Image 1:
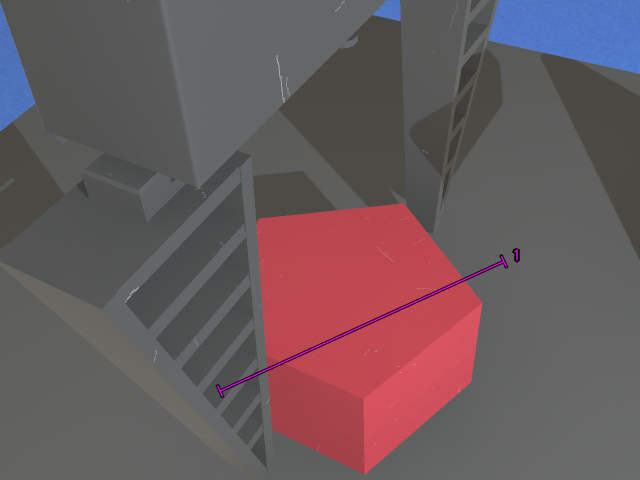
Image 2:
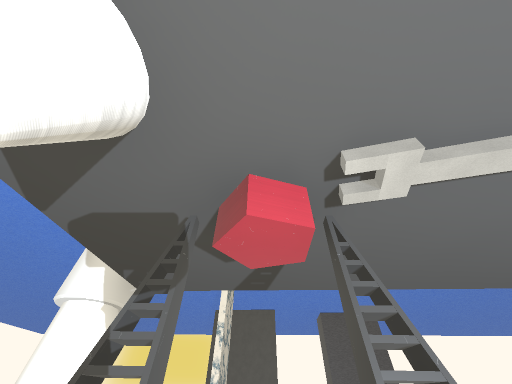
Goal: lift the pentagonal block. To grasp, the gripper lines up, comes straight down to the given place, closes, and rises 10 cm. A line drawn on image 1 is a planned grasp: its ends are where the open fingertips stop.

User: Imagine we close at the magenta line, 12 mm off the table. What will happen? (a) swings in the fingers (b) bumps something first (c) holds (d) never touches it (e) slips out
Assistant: c
